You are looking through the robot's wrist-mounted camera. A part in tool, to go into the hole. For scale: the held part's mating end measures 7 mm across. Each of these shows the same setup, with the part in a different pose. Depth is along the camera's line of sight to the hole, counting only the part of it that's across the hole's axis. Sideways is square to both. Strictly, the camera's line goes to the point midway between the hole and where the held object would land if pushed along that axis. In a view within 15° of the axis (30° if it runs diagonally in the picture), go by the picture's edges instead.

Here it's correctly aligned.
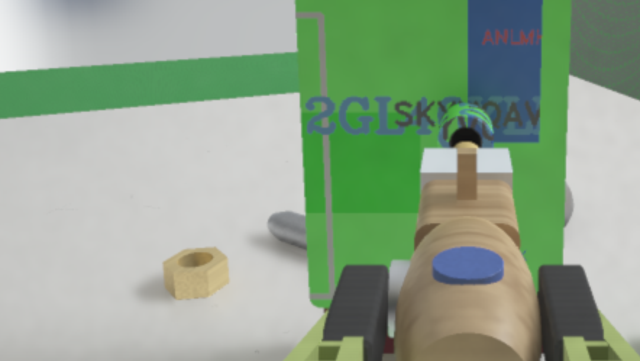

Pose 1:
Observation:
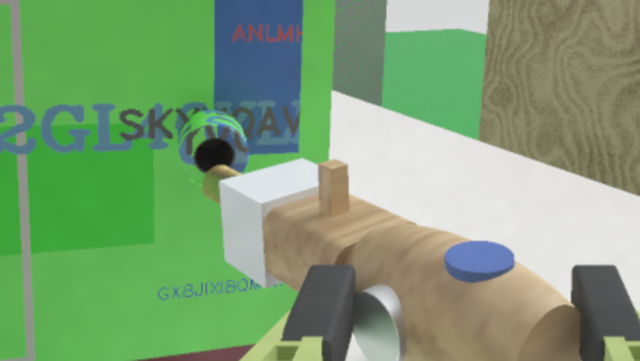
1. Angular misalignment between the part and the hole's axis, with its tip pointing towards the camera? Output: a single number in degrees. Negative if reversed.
3
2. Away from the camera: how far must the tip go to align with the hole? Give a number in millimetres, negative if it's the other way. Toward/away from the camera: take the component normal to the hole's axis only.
-4.2
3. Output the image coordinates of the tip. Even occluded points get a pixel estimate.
(217, 182)
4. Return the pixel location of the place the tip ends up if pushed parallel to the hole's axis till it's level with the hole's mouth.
(216, 176)
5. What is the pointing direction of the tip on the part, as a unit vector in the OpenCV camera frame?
[-0.71, -0.16, 0.68]

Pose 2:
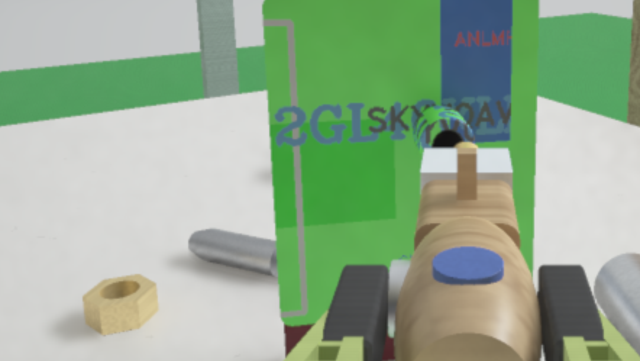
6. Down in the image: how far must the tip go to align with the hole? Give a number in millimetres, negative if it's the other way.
0.9
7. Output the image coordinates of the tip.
(465, 156)
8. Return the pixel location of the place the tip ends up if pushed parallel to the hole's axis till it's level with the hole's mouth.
(455, 141)
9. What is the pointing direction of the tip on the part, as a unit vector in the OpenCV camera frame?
[0.00, -0.21, 0.98]

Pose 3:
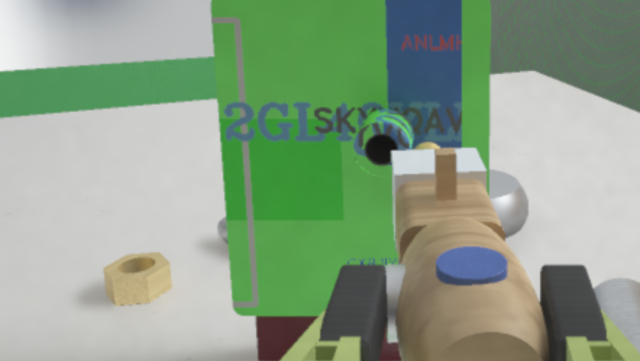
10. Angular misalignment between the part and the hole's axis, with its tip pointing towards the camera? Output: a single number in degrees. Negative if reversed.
-2
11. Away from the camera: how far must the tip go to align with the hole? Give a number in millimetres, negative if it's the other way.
3.8
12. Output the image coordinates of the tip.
(427, 156)
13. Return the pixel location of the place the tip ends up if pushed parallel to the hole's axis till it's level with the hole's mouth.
(428, 145)
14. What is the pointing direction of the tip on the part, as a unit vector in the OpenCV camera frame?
[-0.13, -0.21, 0.97]

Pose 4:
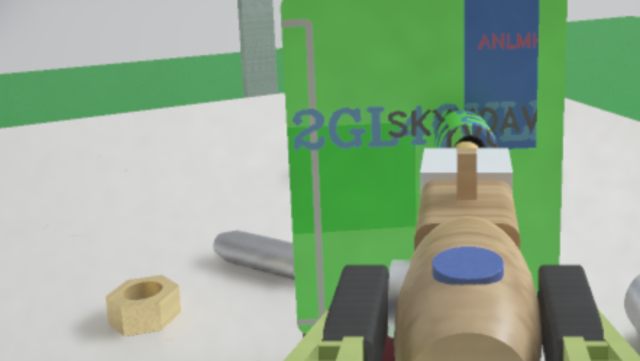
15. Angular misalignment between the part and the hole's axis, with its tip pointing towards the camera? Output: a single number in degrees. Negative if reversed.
-4
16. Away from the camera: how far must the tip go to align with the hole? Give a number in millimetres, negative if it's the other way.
0.9
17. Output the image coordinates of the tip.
(465, 156)
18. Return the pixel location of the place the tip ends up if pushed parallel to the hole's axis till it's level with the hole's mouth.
(463, 151)
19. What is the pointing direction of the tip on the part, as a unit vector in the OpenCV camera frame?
[0.00, -0.21, 0.98]

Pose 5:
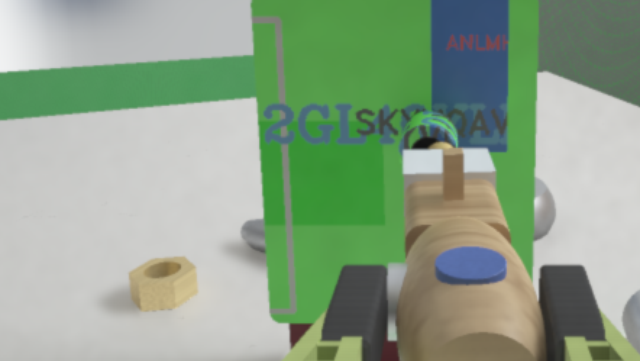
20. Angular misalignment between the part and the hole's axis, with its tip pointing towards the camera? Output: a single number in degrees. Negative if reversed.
-1
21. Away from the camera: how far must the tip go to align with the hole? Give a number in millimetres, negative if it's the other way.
0.5
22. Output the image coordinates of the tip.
(440, 156)
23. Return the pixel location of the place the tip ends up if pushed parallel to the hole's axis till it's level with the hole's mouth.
(441, 152)
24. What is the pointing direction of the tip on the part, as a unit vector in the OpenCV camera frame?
[-0.08, -0.21, 0.97]

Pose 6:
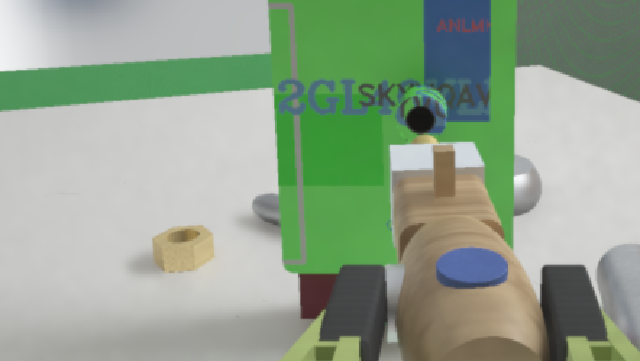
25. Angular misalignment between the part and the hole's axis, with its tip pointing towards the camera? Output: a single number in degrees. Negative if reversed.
0
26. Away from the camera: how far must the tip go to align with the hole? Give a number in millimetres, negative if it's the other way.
2.2
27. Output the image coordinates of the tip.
(424, 149)
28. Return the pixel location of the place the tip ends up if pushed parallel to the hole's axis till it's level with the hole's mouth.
(430, 113)
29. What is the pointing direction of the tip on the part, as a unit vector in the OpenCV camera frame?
[-0.14, -0.24, 0.96]

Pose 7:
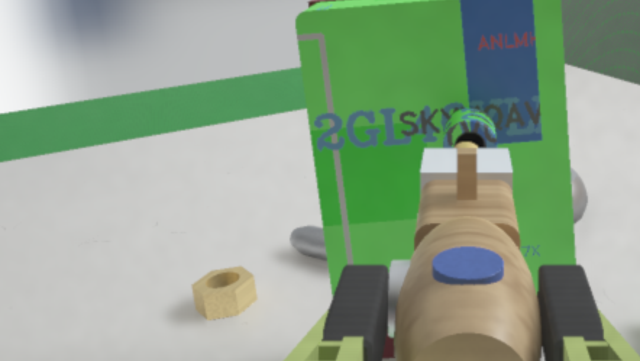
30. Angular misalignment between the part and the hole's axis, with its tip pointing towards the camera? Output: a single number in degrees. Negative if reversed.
0
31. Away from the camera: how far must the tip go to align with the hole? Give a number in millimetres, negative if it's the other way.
2.8
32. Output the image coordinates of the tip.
(465, 156)
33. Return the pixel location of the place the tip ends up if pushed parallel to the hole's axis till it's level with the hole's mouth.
(465, 135)
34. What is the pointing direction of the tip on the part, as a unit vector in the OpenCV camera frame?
[0.00, -0.21, 0.98]
